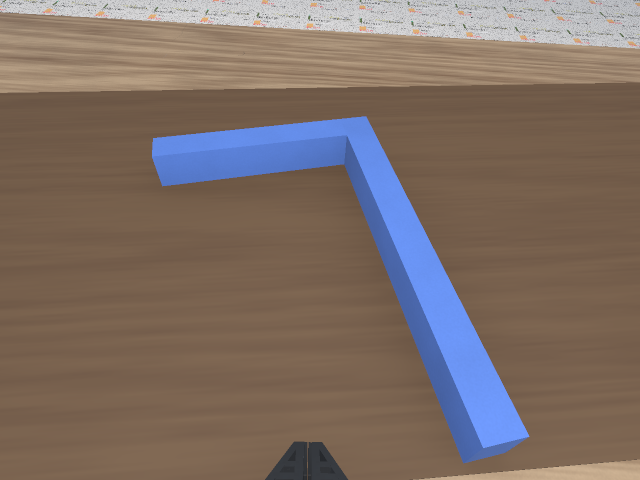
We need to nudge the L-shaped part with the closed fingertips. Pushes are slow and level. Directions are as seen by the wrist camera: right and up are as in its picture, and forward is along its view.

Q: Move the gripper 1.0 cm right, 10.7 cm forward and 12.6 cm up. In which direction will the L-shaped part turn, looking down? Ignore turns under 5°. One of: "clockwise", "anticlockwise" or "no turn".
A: no turn
